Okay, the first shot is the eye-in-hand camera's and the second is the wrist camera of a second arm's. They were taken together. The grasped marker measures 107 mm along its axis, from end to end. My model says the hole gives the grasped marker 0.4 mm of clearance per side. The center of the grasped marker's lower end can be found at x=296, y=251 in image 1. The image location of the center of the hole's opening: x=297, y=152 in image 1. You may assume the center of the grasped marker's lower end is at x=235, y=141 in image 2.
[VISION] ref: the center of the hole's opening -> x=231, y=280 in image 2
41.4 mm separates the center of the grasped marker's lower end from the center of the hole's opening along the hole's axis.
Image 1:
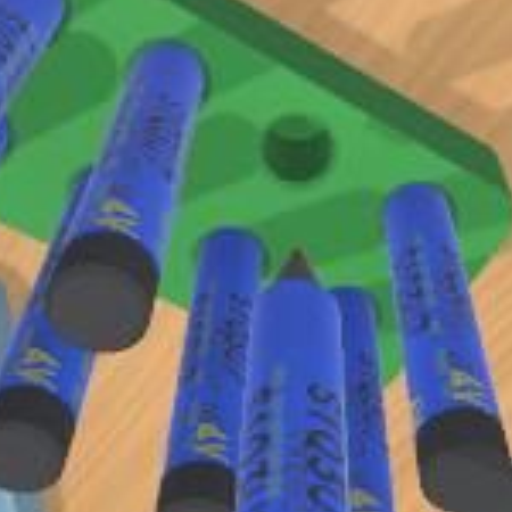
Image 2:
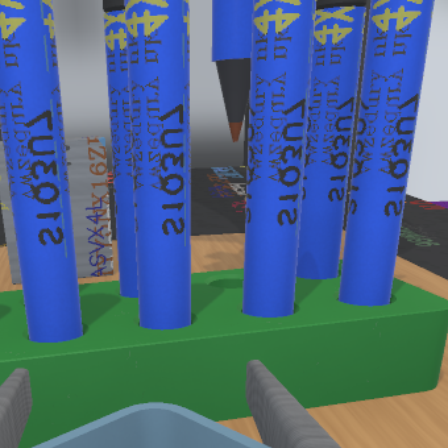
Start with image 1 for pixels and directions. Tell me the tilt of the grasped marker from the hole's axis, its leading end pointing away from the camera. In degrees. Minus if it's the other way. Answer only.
0
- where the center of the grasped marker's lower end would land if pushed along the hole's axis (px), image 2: x=231, y=280
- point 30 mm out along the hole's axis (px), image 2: x=233, y=183
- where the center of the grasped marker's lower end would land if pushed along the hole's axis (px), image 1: x=297, y=152
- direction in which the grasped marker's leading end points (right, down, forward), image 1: [0.00, -0.59, 0.81]
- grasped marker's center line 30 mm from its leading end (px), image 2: x=237, y=21

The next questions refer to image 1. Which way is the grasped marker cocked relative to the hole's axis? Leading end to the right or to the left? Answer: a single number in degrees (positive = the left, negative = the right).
0
